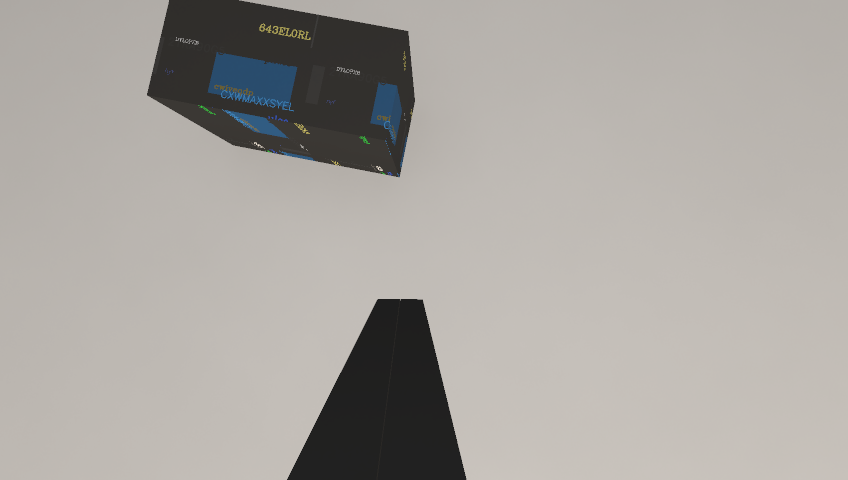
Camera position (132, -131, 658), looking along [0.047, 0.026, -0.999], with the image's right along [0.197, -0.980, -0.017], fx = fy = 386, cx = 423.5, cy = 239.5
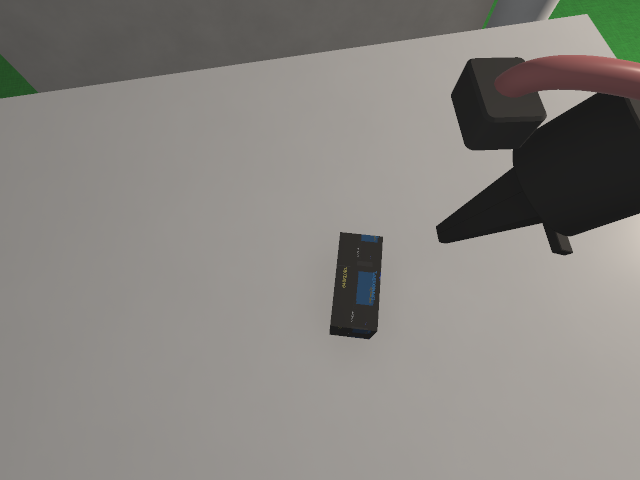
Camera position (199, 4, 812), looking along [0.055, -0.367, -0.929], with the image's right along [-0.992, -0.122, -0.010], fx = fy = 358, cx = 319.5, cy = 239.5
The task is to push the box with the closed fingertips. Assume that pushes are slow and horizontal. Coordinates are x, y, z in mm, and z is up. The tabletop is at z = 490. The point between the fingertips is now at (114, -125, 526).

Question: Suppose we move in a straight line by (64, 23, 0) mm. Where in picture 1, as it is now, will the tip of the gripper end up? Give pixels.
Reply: (371, 110)

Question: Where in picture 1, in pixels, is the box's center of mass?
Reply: (304, 98)

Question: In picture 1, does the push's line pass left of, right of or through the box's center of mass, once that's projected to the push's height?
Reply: Right of it

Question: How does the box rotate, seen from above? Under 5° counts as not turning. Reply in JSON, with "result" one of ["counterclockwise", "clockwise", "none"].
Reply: {"result": "counterclockwise"}
